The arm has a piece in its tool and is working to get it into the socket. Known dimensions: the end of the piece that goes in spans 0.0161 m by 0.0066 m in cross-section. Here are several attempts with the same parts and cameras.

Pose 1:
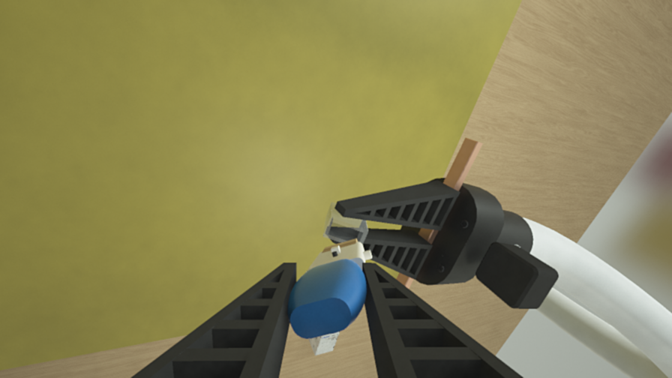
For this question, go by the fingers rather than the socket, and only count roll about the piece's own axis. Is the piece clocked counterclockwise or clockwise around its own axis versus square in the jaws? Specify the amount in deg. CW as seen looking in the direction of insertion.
17.3 deg counterclockwise

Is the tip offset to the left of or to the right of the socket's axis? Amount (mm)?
1.6 mm left

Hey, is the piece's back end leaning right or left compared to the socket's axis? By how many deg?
4.6 deg left

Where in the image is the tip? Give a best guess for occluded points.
(342, 249)

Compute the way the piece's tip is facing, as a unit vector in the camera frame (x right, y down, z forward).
[0.10, -0.04, 0.99]

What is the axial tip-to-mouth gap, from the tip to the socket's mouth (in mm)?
8.6

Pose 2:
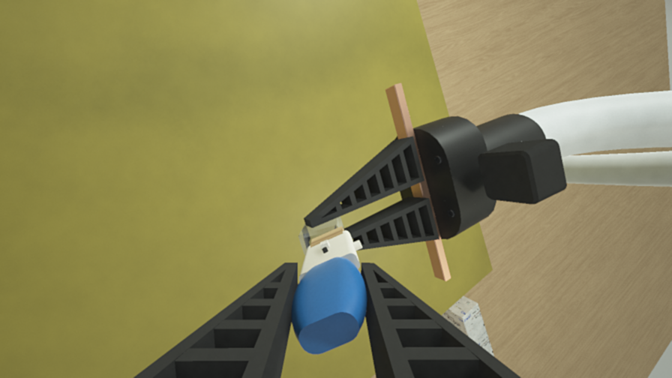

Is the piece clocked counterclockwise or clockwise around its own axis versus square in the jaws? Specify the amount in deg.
25.0 deg counterclockwise

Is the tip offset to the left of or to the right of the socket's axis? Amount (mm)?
4.0 mm right

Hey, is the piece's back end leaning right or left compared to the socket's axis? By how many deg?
3.5 deg right

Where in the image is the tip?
(329, 238)

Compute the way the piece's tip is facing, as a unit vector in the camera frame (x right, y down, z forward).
[-0.02, -0.17, 0.98]

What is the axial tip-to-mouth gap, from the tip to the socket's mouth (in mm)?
5.6

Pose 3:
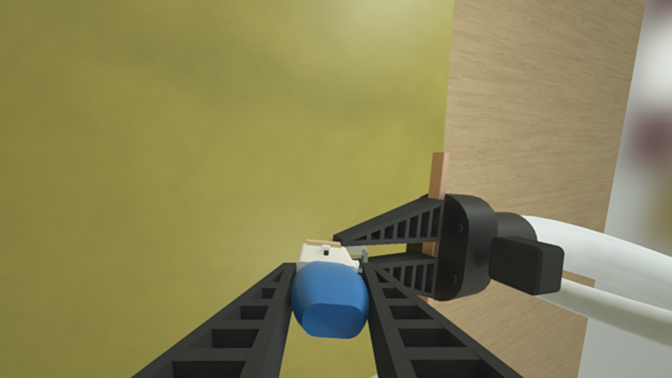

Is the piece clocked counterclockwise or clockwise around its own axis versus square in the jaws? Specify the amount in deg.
6.3 deg clockwise

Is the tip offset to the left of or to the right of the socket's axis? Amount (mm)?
12.1 mm left

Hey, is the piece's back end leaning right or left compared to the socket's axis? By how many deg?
3.2 deg right

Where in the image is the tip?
(322, 247)

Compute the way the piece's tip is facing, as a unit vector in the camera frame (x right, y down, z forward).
[-0.09, -0.06, 0.99]

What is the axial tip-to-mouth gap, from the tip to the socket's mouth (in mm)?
11.4

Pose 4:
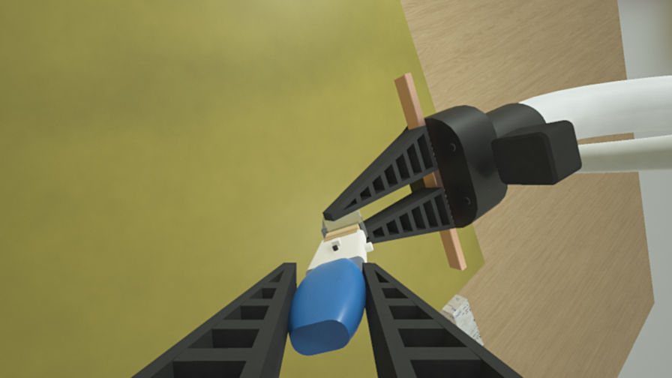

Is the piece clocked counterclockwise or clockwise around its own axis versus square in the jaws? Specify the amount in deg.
20.9 deg counterclockwise

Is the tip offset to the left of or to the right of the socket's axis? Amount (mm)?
0.1 mm left

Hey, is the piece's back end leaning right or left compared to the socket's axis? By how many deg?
8.3 deg left

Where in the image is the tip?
(344, 234)

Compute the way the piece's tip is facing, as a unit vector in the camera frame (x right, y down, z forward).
[0.12, -0.22, 0.97]

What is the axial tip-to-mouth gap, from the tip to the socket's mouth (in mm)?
1.8

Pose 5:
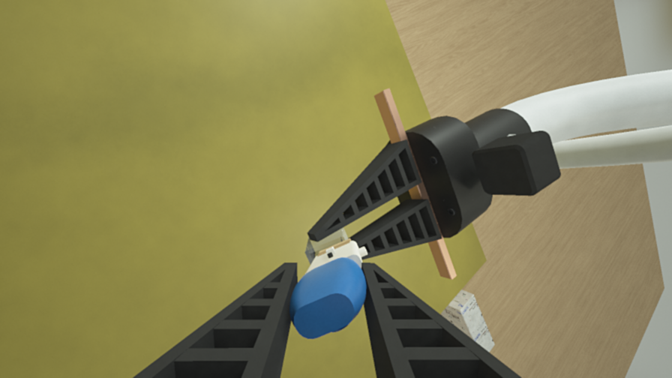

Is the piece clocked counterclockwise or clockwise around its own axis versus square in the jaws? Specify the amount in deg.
24.5 deg counterclockwise

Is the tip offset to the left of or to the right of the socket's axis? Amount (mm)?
4.7 mm right

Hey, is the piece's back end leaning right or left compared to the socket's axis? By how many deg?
4.0 deg left

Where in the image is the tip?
(337, 250)

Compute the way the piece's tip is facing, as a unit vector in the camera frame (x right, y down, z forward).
[0.05, -0.02, 1.00]

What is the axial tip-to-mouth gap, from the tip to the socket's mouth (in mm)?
2.8

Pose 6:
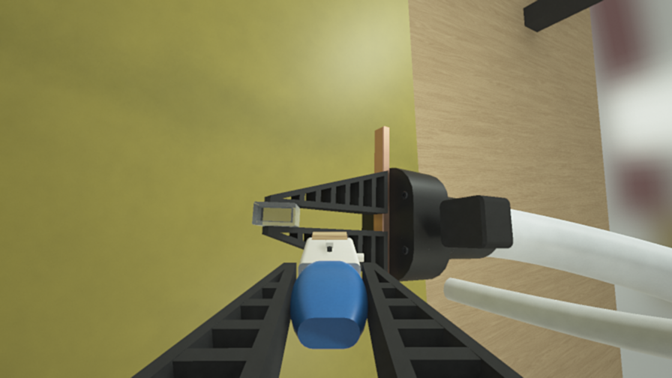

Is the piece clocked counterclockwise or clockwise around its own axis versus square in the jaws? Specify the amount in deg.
0.0 deg

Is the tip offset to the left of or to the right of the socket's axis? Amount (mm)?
27.5 mm right

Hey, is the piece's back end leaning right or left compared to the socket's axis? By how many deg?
0.8 deg left

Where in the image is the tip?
(329, 238)

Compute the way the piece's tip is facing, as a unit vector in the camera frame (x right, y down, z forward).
[-0.02, -0.17, 0.98]

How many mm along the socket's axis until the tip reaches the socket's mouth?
Hard to tell from nearly end-on: probably 0 to 10 mm. A look from the side would settle it.

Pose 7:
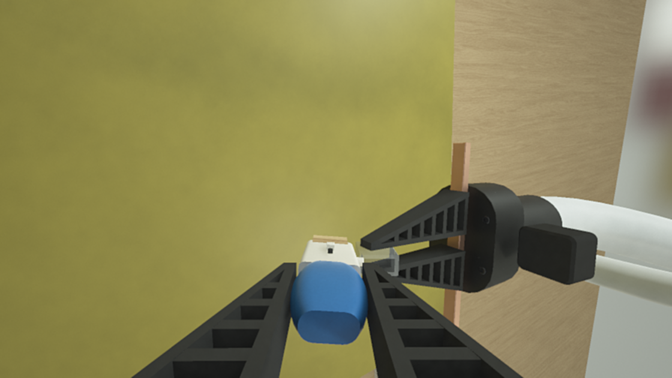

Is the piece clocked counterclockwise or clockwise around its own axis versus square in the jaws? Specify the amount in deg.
3.9 deg clockwise

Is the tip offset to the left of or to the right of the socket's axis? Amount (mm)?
21.3 mm left

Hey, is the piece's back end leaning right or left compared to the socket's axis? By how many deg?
0.0 deg

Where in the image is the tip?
(329, 242)

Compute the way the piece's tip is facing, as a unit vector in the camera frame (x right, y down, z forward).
[-0.02, -0.12, 0.99]

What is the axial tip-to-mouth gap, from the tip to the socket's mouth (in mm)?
8.9
